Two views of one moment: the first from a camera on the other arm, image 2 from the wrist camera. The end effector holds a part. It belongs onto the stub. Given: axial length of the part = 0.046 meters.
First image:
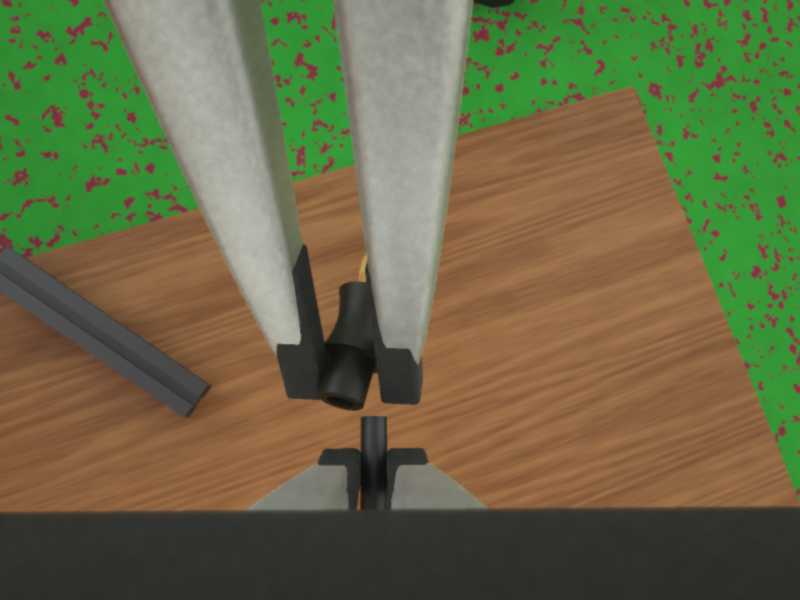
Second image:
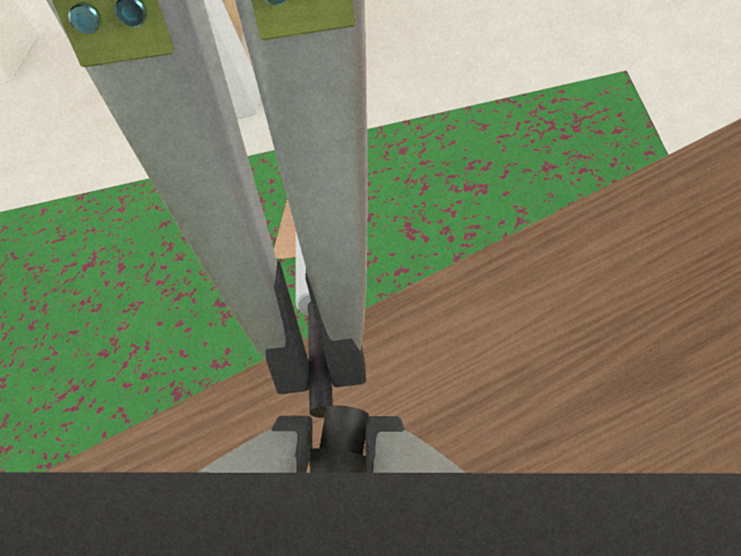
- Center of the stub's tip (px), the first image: [373, 416]
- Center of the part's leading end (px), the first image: [340, 402]
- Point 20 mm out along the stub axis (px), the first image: [374, 337]
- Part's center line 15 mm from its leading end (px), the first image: [356, 346]
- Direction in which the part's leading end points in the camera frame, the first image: [-0.24, 0.87, -0.44]
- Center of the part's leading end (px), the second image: [347, 410]
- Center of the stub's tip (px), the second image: [321, 412]
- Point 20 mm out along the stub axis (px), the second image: [323, 483]
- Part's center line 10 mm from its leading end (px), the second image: [341, 448]
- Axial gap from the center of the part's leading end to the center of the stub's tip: 3 mm
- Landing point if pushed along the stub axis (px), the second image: [347, 399]
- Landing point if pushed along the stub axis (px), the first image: [340, 415]
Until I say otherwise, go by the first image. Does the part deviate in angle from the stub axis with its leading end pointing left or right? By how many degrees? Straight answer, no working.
15° left
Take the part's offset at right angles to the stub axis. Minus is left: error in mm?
-8 mm
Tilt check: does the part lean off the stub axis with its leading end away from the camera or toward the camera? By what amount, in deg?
14° toward
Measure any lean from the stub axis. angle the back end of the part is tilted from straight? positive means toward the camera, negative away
-14°
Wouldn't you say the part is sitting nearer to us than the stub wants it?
Yes
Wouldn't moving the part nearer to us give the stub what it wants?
No
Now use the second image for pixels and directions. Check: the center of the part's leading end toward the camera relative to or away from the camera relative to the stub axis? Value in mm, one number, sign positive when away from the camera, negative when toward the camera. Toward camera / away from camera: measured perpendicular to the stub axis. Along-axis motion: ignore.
-7
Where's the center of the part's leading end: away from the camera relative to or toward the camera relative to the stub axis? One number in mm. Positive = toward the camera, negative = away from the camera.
7
